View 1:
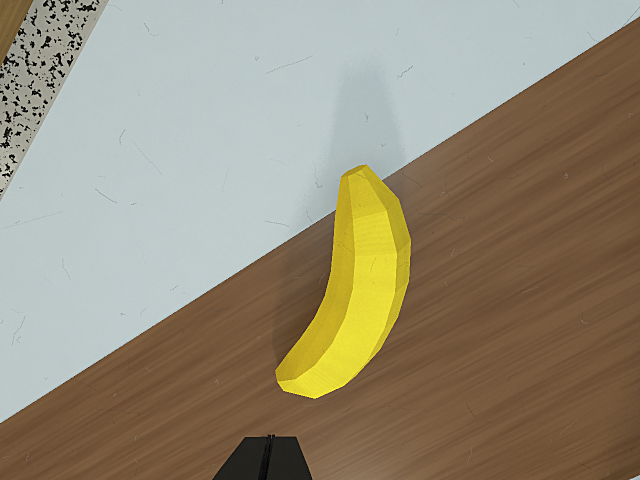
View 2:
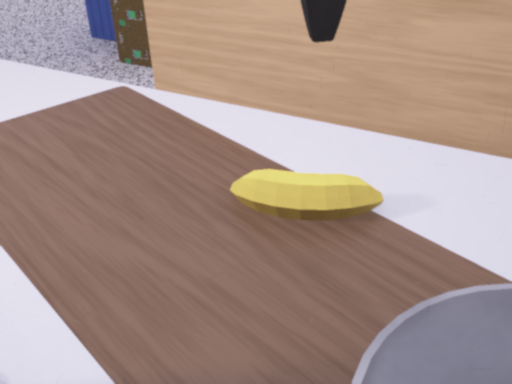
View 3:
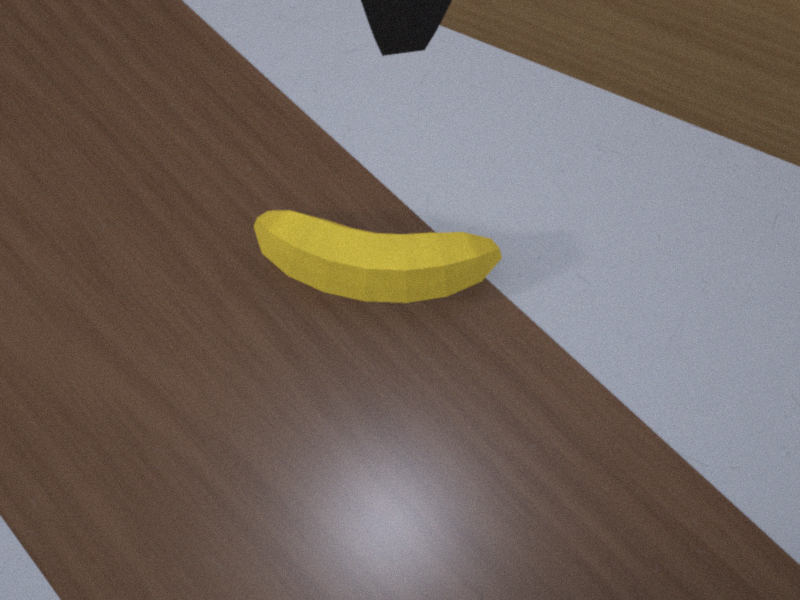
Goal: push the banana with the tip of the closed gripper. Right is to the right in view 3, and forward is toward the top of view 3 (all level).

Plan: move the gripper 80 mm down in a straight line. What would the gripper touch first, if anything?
Nothing
